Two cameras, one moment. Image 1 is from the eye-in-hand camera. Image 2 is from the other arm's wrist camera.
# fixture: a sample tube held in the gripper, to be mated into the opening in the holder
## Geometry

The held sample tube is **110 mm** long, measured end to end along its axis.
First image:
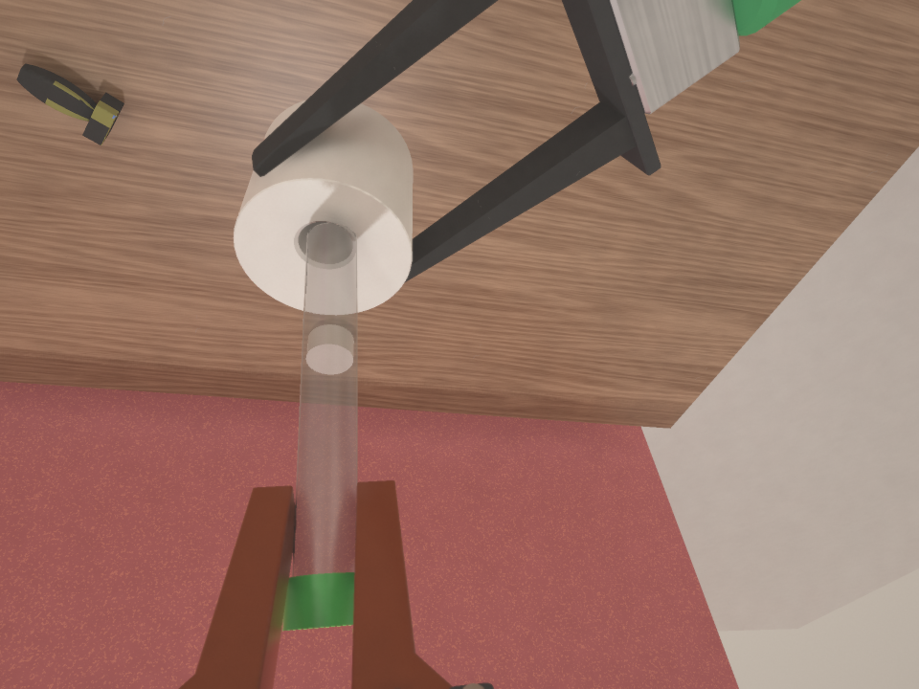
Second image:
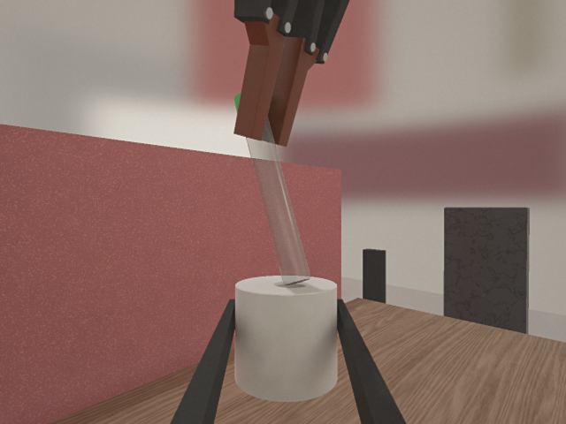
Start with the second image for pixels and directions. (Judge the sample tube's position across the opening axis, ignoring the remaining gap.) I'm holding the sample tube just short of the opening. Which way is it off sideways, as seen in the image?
Right.

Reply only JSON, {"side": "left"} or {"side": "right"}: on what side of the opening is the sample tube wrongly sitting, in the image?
{"side": "right"}

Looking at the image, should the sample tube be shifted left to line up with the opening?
Yes

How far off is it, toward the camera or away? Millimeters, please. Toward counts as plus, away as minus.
+5.5 mm

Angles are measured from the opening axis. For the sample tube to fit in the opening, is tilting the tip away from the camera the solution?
Yes

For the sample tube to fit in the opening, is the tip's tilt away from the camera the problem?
No

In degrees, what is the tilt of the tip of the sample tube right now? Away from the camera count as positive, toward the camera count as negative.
-6°

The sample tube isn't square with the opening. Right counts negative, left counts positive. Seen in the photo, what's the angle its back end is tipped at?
15°

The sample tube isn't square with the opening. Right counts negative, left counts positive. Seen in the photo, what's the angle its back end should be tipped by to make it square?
-15°

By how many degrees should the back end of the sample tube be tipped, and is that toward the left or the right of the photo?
15°, toward the right.
